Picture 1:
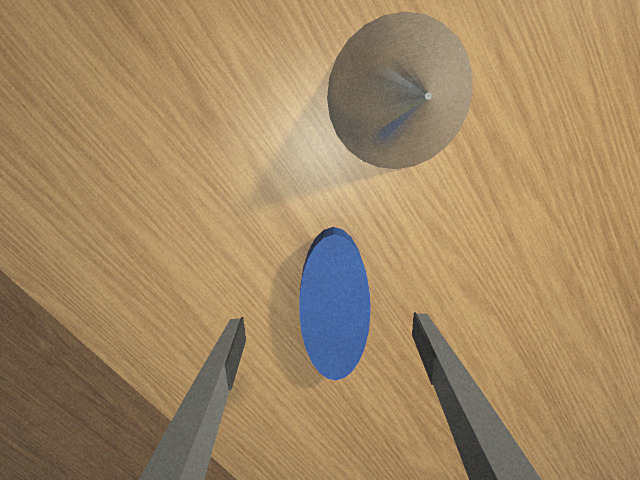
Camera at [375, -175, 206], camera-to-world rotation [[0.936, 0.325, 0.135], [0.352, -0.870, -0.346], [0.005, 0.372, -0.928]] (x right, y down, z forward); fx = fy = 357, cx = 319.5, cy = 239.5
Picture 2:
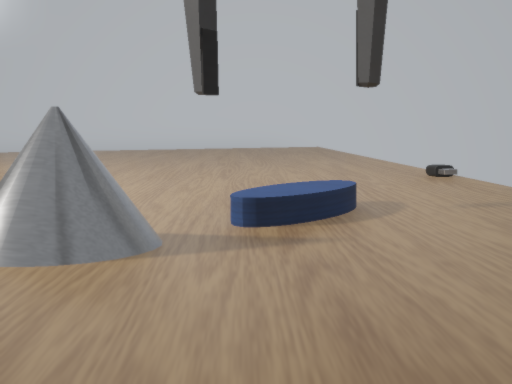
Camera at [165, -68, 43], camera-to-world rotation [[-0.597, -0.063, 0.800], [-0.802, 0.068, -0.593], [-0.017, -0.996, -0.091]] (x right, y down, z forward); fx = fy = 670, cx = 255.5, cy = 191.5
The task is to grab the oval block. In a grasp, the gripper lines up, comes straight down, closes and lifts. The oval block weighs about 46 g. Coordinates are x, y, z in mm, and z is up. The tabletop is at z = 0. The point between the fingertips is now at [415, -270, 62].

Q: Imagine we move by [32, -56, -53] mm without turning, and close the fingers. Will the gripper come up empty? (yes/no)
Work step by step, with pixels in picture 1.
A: Open fingertips: [282, 359] and [399, 356]
Their height above the table: 8 mm
Way in: clear.
The fingers overlap it by 5 mm from their tips.
Width at the pads: 34 mm
Once gripped, the pads press on it about 20° from head-on.
Weight: about 46 g
Center of mass: [334, 308], 39 mm horizontally from the middle of where it's gripped
The pads can hold that.
Answer: no
